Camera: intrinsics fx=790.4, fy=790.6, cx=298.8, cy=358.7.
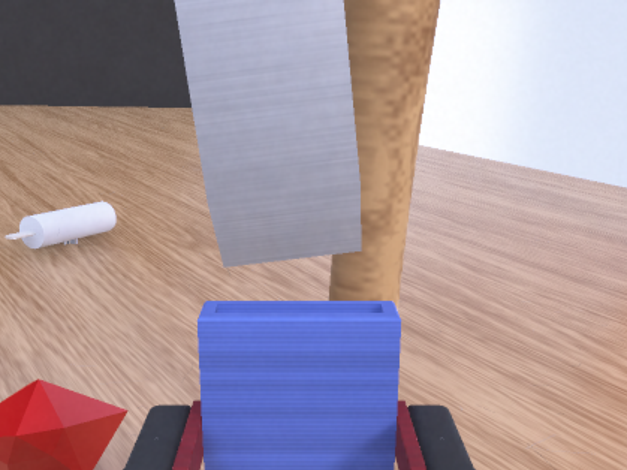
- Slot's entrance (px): [299, 308]
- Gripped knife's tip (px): [292, 258]
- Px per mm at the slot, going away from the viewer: 2.3
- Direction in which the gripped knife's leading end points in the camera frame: [0.12, 0.92, 0.36]
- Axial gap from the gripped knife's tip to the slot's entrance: 6.2 mm
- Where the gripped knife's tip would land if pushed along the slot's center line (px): [292, 307]

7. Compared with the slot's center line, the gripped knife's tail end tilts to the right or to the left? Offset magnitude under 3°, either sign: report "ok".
Left

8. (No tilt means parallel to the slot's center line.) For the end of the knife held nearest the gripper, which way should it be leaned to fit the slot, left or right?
right

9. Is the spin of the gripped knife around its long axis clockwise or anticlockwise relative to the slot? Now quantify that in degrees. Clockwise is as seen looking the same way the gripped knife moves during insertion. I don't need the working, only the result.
Anticlockwise, 0.3°
